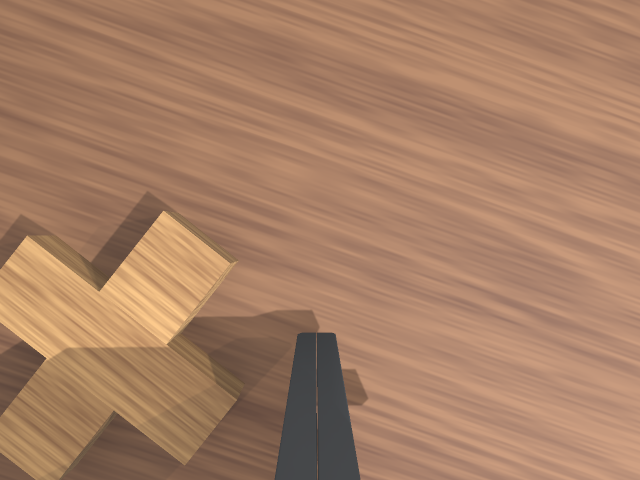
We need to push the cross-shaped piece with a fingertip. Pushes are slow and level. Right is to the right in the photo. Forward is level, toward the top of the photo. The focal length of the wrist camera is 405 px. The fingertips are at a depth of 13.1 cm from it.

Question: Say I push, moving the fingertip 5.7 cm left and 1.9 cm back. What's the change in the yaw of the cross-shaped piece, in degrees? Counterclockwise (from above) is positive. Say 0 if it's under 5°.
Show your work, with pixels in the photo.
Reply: The push goes from [316, 336] to [138, 394].
In the photo, it goes mostly left.
The center of mass is at [117, 345].
The push's line passes below the center of mass.
Pushing left, below the center of mass, turns it clockwise.
Answer: -36

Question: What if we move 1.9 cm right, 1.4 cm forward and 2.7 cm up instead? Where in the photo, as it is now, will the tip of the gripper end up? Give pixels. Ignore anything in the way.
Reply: [390, 307]
